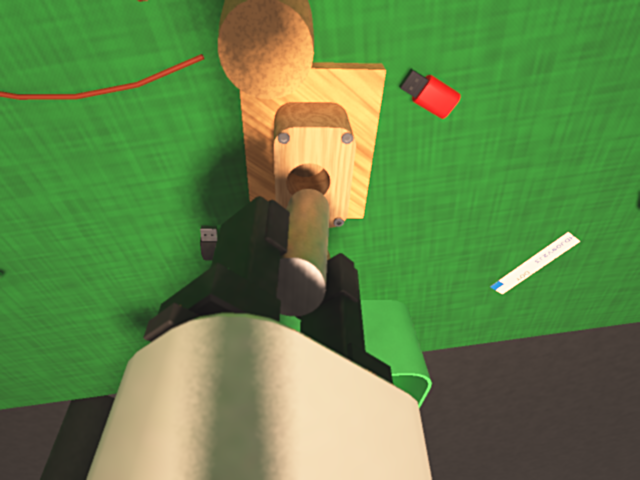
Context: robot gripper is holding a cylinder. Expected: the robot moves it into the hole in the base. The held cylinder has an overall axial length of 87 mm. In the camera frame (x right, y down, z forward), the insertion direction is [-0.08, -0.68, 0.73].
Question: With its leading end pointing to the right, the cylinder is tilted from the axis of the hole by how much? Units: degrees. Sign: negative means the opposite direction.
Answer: 5
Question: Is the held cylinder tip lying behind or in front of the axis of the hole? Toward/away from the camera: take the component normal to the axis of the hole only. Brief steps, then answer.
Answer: Leading end at (308, 209), hole at (308, 182)
Gap along the axis ≈ 23.9 mm
Pushed straight in, it lands at (306, 184)
Its miss has a component of 1.7 px away from the viewer
Scale that way ≈ 1.44 px/mm
Offset = 1.7 / 1.44 = 1.2 mm
=> Behind
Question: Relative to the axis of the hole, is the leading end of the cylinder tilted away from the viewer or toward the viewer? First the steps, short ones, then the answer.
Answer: Leading end at (308, 209)
50 mm back along its center line: (300, 245)
If it were straight, that would be at (315, 276)
The difference has a component of 27.3 px toward the viewer
At about 1.62 px/mm, that's 27.3 / 1.62 = 16.9 mm
Its back end leans asin(16.9 / 50) = 20° that way, so its leading end points away from the viewer
=> Away
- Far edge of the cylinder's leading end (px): (310, 229)
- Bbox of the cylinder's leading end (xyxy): [287, 188, 329, 229]
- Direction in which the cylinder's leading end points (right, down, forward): [0.05, -0.40, 0.92]
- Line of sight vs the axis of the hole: 34°
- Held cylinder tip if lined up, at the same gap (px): (311, 207)
